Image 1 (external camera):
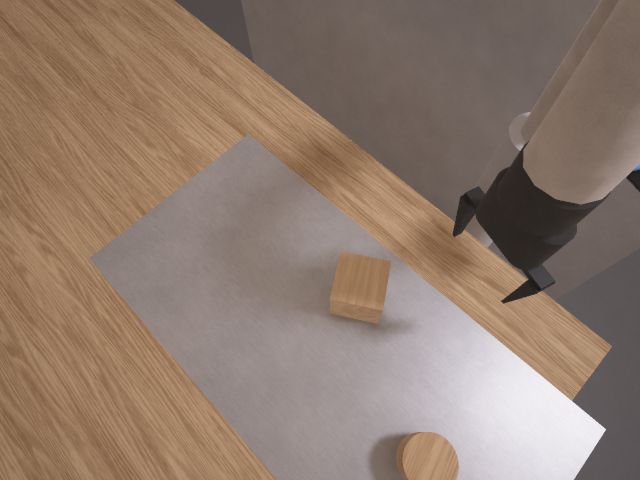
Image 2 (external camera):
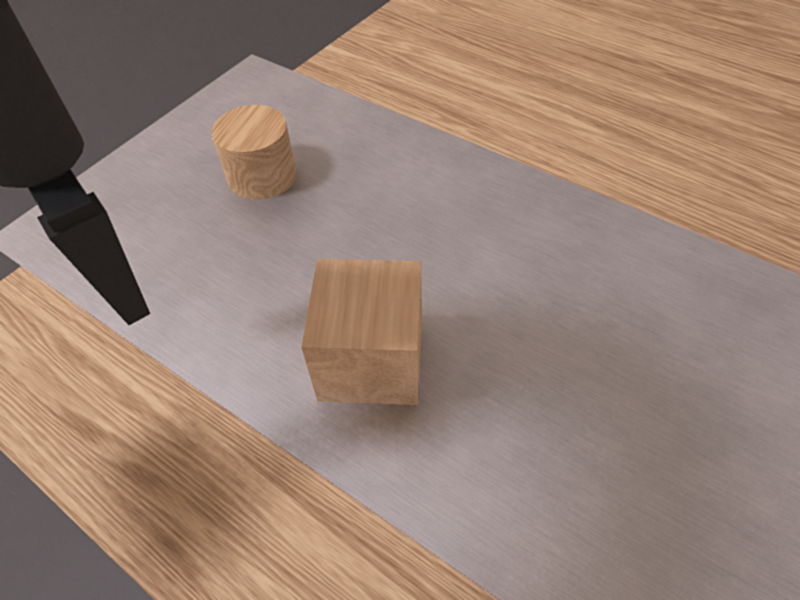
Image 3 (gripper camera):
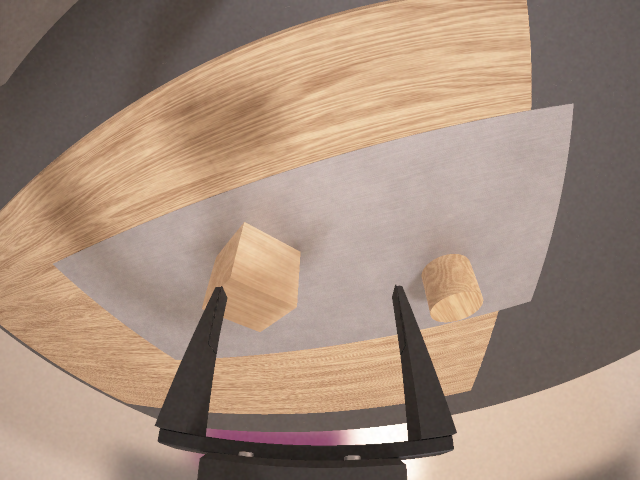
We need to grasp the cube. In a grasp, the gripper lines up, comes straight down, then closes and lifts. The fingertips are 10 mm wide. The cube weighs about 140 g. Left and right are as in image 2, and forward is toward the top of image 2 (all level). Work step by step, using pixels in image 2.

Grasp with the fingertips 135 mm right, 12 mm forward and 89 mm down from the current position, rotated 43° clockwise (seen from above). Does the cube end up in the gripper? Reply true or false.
Open fingertips: (387, 397) and (400, 285)
Their height above the table: 28 mm
Way in: clear.
The fingers overlap it by 33 mm from their tips.
Width at the pads: 61 mm
Once gripped, the pads press on it head-on.
Weight: about 140 g
Center of mass: (368, 332), 16 mm horizontally from the middle of where it's gripped
The pads can hold that.
Answer: true
